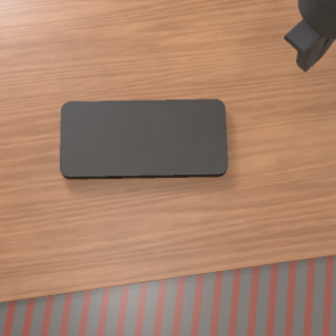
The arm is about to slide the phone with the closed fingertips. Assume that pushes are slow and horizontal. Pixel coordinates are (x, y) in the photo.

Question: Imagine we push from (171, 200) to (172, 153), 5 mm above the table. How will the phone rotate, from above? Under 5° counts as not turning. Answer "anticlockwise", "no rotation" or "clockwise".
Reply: anticlockwise
